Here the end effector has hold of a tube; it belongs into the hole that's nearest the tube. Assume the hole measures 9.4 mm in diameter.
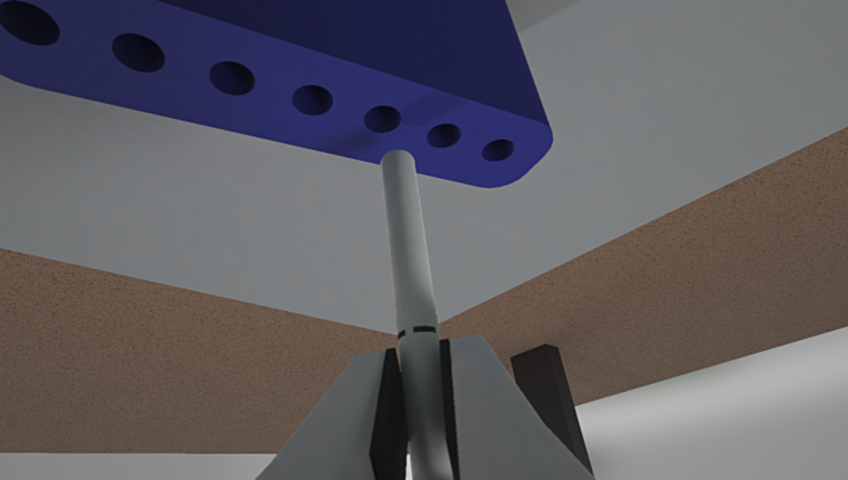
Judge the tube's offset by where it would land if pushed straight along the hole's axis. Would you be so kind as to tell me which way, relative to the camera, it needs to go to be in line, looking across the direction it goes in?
Toward the camera

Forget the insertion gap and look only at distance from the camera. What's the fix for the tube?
Move it toward the camera.

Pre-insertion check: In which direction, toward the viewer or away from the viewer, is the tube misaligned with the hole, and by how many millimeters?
Away from the viewer, 3.0 mm

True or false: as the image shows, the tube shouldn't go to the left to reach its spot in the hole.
False

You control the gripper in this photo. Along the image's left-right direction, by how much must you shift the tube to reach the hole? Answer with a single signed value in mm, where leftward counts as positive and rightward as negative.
+2.2 mm

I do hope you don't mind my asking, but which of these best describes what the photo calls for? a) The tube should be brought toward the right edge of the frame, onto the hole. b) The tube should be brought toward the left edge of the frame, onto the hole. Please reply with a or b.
b
